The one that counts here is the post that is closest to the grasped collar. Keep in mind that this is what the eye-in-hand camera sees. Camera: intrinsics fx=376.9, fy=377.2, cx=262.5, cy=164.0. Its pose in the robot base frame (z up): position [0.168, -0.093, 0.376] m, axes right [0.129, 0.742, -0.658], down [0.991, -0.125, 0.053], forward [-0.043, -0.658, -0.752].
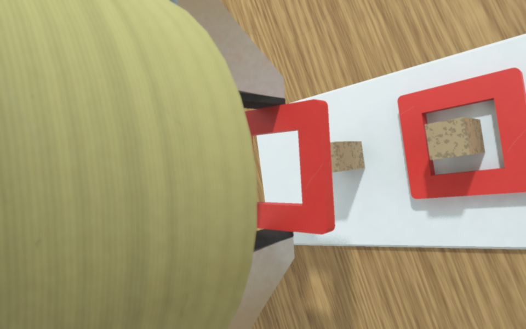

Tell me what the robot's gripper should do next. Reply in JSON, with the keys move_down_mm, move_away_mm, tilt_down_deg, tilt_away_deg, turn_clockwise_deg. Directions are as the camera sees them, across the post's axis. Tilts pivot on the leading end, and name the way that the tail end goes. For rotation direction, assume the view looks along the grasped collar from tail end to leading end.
{"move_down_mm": -1.9, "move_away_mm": 0.7, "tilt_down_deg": 0, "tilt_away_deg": 0, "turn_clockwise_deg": -5}

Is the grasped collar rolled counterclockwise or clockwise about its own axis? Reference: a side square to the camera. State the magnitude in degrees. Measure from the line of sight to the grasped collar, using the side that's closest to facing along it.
clockwise, 3°

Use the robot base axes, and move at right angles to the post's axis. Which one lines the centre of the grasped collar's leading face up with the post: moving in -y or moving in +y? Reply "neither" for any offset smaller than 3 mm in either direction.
neither

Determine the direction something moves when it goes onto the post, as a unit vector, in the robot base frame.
[0.00, 0.00, -1.00]

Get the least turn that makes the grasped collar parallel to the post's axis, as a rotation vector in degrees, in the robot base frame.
[0, 0, 0]
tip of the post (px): [324, 158]
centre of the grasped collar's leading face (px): [280, 167]
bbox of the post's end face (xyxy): [310, 141, 339, 174]
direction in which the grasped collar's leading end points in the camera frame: [0.66, -0.05, 0.75]
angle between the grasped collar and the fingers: 0°
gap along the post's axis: 27.9 mm
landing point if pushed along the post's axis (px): [326, 163]
